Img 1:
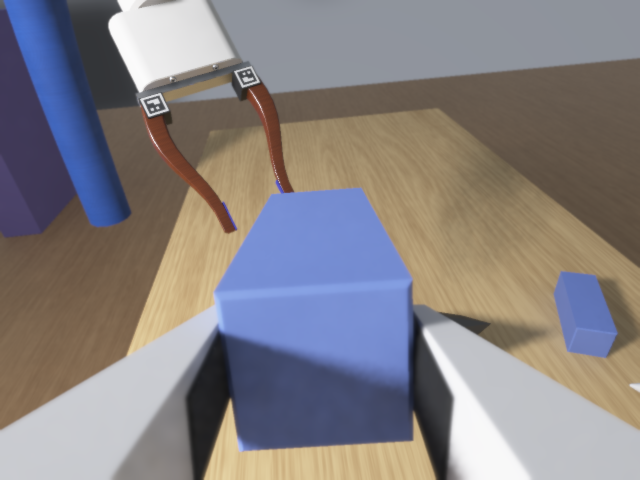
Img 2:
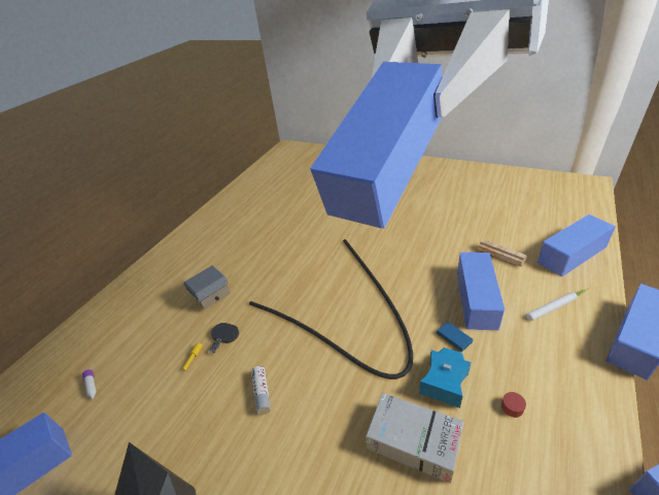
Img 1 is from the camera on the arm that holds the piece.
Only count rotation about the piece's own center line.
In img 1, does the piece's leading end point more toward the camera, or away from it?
away
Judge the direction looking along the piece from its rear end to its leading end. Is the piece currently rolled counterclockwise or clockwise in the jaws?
counterclockwise
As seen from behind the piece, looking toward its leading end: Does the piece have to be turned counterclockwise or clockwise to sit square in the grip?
clockwise
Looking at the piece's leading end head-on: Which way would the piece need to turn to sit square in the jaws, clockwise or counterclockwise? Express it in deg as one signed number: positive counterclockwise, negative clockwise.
4
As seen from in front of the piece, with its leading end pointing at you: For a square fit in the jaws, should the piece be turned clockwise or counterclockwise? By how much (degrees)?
counterclockwise, 4°
